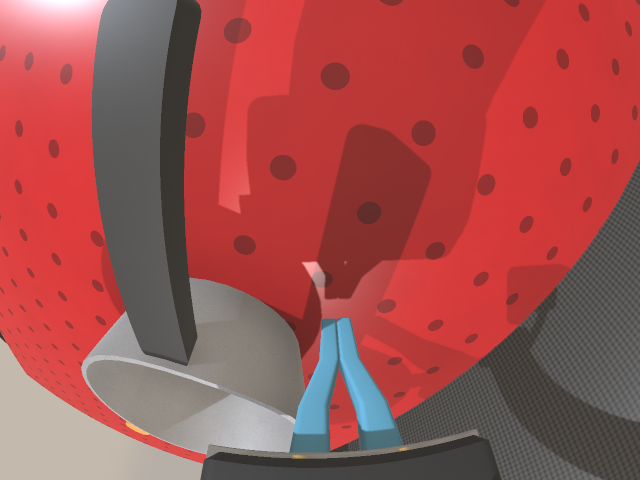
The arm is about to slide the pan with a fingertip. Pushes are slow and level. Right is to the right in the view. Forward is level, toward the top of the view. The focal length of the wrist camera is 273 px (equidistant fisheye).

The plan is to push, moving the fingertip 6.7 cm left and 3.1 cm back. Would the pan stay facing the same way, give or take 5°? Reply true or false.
true
